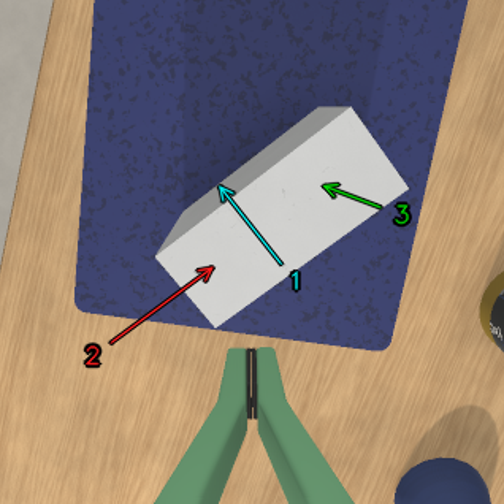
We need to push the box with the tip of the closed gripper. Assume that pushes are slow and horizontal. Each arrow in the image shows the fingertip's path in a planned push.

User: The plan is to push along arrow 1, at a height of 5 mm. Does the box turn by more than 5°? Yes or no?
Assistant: Yes
